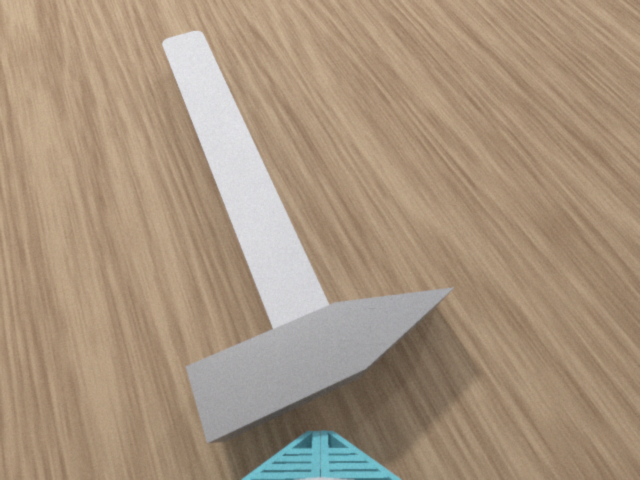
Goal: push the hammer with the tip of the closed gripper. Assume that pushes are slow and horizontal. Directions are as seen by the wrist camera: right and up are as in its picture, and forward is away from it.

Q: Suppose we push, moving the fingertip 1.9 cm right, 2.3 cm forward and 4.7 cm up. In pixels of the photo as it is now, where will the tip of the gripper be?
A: (370, 294)

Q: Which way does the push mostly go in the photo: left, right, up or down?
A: up

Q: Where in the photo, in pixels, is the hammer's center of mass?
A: (298, 333)

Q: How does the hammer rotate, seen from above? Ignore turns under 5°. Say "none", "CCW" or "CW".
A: CCW

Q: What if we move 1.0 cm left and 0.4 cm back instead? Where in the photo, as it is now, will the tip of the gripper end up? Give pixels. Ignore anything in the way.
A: (286, 460)
